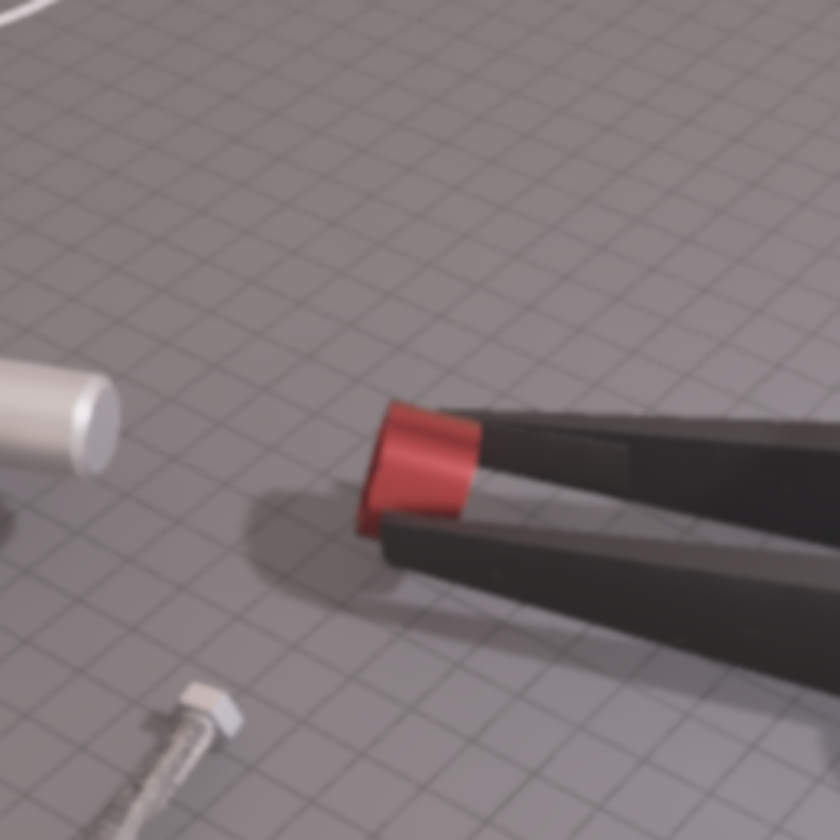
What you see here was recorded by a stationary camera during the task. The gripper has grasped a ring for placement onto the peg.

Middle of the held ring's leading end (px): [372, 467]
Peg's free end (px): [102, 429]
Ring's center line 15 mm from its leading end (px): [442, 485]
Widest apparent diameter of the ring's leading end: 142 px
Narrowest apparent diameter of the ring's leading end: 11 px
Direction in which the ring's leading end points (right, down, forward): [-0.95, -0.25, -0.17]
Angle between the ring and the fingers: 21°
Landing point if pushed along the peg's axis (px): [135, 429]

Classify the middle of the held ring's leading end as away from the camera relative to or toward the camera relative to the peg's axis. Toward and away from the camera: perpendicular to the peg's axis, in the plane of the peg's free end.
Away

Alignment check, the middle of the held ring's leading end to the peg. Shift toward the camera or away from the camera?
Toward

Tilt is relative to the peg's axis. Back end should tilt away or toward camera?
toward

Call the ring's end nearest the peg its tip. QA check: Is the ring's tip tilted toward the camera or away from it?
The tip is tilted 20° toward the camera.

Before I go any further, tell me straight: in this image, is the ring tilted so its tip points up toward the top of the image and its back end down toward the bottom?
Yes

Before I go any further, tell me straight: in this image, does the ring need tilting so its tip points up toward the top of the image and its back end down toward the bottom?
No
